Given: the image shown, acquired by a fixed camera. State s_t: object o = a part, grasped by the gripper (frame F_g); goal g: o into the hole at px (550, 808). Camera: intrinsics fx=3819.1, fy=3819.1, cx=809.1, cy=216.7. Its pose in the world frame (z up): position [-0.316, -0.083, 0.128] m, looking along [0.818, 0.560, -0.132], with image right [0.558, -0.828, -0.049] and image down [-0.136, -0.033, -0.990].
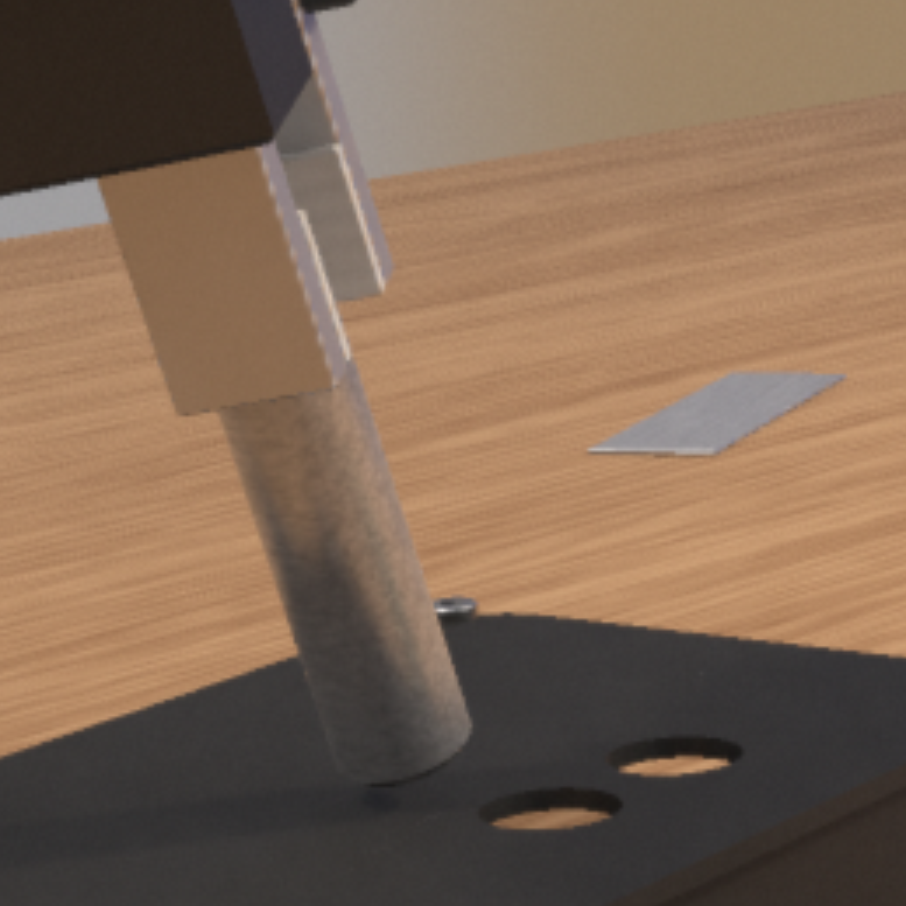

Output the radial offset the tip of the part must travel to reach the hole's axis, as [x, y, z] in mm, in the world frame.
[2.4, -15.5, 0.0]
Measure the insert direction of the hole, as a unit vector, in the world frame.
[0.00, 0.00, -1.00]
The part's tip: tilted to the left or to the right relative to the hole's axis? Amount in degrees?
13° right
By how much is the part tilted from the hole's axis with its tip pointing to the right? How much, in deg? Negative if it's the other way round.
13
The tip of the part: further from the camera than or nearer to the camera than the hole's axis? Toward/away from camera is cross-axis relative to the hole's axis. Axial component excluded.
further
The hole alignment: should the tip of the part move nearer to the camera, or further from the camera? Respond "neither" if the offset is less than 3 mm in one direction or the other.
nearer
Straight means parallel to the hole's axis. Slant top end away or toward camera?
away
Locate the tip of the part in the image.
[407, 755]
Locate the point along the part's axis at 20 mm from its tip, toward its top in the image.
[349, 578]
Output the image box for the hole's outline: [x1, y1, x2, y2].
[478, 787, 622, 829]
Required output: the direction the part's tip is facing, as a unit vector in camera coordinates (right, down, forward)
[0.24, 0.90, 0.37]
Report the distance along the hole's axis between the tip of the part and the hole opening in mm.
4 mm
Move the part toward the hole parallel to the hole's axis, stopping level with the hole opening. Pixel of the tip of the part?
[410, 795]
